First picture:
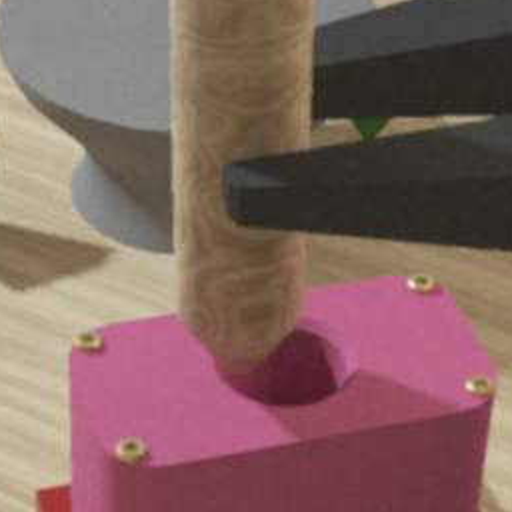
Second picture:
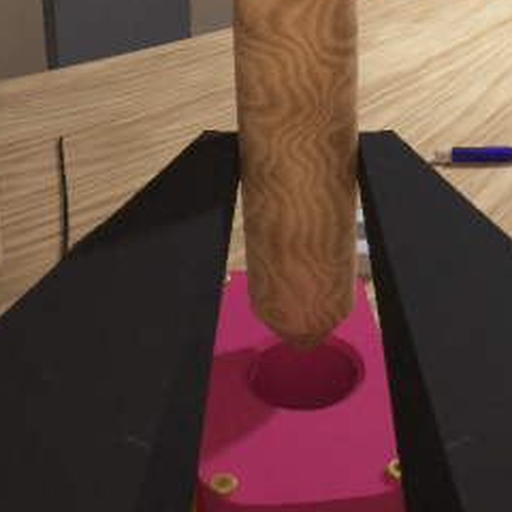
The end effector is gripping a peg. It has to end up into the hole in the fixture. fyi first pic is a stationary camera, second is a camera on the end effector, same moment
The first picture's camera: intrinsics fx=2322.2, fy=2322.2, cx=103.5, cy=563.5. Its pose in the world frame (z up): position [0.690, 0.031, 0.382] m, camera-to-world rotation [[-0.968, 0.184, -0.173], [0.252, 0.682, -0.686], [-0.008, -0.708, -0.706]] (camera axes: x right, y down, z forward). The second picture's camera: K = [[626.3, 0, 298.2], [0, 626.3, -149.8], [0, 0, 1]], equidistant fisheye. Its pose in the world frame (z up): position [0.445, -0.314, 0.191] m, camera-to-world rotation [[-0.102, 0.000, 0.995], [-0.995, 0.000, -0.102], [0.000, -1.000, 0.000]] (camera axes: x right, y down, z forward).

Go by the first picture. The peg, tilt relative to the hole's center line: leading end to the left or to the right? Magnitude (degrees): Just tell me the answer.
right, 1.5°

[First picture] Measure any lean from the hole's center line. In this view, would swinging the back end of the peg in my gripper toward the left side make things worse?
Yes

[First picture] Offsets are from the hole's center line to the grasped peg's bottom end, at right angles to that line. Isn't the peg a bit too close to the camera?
Yes

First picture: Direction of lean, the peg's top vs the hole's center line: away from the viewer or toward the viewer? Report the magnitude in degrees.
toward, 1.7°

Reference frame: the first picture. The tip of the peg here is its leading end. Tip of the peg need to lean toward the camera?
Yes
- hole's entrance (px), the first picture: (285, 359)
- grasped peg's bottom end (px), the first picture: (238, 362)
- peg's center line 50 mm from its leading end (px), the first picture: (240, 171)
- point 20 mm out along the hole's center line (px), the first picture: (289, 284)
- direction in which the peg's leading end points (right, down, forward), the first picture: [0.04, 0.69, 0.72]
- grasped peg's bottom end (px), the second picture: (303, 342)
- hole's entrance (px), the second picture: (302, 368)
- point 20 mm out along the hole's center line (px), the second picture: (303, 314)
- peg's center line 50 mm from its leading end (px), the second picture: (299, 186)
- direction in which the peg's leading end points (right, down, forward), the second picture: [0.02, 1.00, -0.03]
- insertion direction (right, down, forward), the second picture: [0.00, 1.00, 0.00]
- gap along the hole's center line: 0.3 mm
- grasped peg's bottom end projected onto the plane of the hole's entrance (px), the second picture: (303, 343)
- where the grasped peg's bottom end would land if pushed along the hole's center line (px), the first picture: (238, 363)
